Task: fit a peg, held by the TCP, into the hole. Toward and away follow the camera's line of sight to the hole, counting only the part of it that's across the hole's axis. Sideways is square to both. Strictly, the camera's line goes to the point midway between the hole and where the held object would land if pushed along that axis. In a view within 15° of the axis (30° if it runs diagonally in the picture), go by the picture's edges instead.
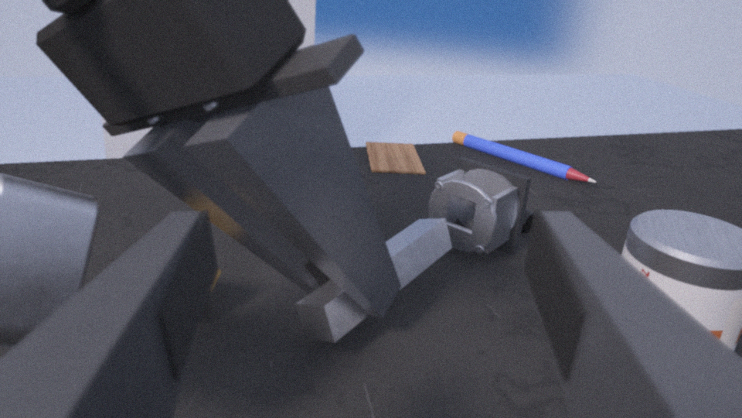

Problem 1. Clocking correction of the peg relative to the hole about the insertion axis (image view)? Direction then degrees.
CW 20 deg
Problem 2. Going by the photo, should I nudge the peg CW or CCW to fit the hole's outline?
Nudge it 20° CW.
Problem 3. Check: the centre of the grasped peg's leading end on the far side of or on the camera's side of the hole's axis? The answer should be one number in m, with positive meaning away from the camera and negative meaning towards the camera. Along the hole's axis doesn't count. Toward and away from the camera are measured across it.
0.0030
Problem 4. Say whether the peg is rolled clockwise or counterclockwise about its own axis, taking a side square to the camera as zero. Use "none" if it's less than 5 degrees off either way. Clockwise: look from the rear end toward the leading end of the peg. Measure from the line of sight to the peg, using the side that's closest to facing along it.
clockwise
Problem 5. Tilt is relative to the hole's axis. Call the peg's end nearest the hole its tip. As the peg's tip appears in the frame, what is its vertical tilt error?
Tip tilted up
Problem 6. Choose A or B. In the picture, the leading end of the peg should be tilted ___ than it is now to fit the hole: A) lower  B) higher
A
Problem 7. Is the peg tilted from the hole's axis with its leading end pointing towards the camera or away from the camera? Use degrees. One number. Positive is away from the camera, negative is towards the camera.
0
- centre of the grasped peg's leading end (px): (435, 233)
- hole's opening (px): (459, 213)
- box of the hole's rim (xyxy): [445, 194, 475, 232]
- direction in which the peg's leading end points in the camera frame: [0.59, -0.35, 0.73]
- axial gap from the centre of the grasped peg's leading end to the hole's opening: 0.0211 m
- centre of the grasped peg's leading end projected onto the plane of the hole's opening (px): (458, 220)
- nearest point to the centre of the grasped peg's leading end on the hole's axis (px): (437, 225)
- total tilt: 5 degrees
